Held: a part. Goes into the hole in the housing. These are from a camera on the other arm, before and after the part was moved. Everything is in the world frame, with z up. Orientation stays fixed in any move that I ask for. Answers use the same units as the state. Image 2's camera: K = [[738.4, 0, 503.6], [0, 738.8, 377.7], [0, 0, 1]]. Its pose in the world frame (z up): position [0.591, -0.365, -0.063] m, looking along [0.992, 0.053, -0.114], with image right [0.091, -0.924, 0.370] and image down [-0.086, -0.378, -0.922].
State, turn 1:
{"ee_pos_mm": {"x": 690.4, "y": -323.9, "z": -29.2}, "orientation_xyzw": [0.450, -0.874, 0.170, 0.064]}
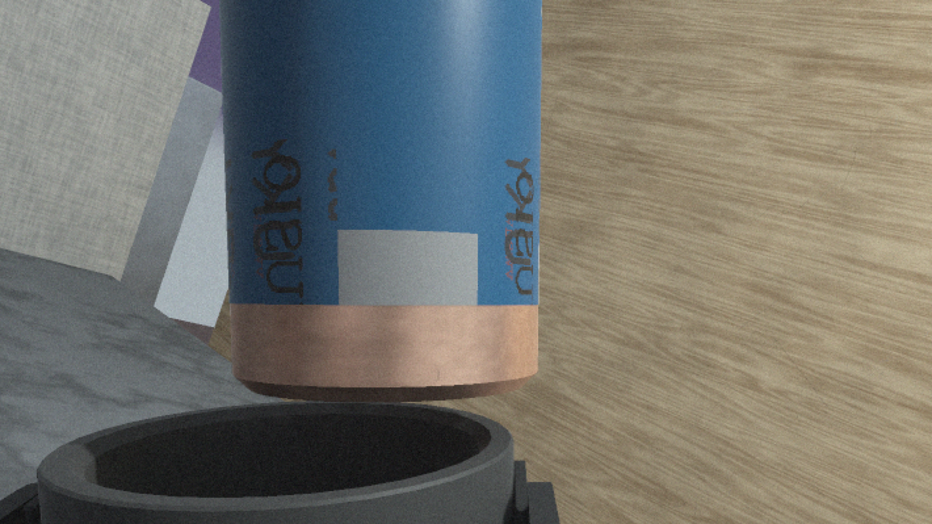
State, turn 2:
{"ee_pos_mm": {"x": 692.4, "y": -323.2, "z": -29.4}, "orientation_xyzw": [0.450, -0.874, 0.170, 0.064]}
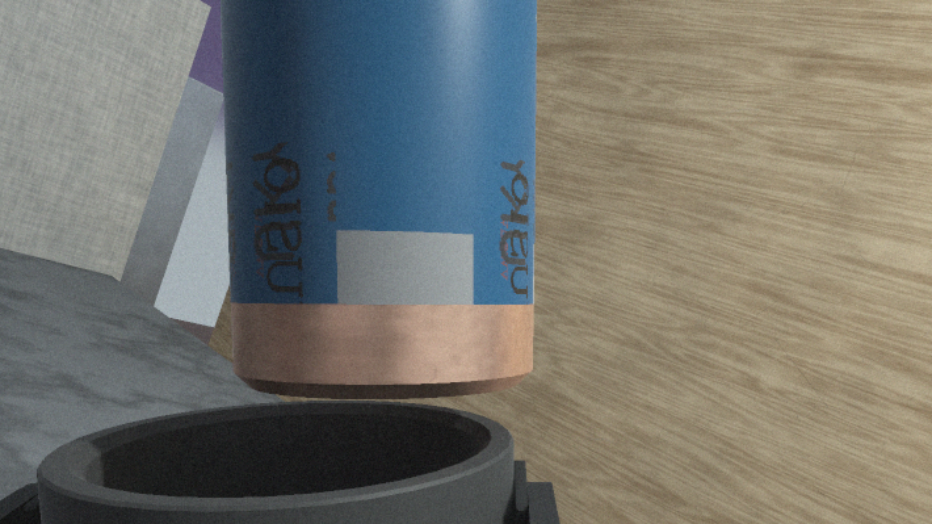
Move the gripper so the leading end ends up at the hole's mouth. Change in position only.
{"x": -7.1, "y": 7.7, "z": -10.7}
